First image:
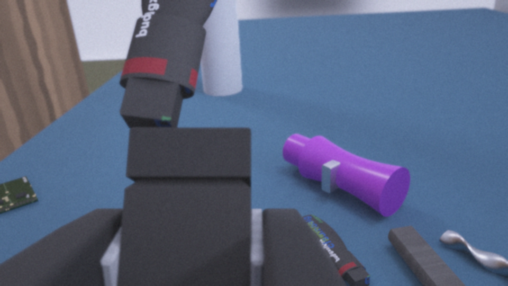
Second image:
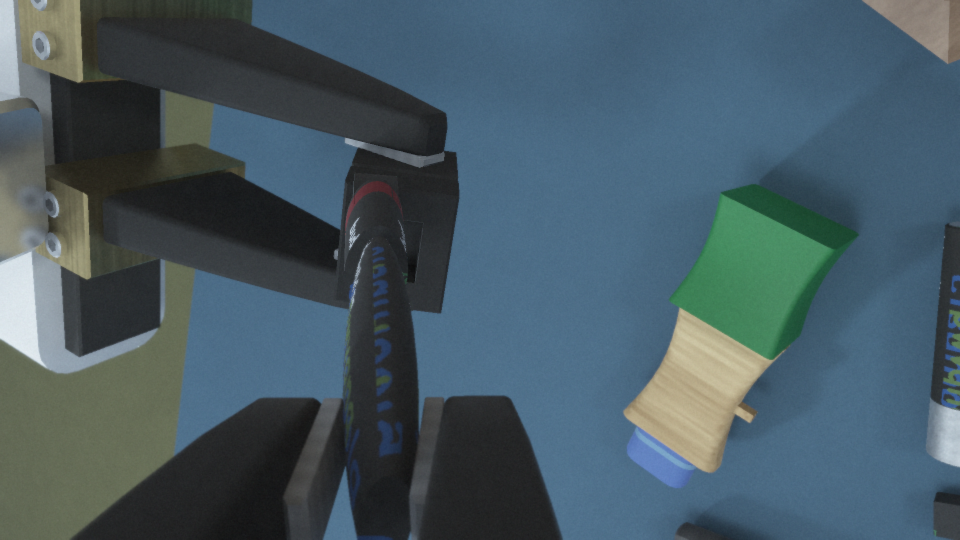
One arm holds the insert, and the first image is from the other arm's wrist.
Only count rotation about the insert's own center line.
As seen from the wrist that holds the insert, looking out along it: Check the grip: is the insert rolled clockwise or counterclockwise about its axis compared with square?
clockwise
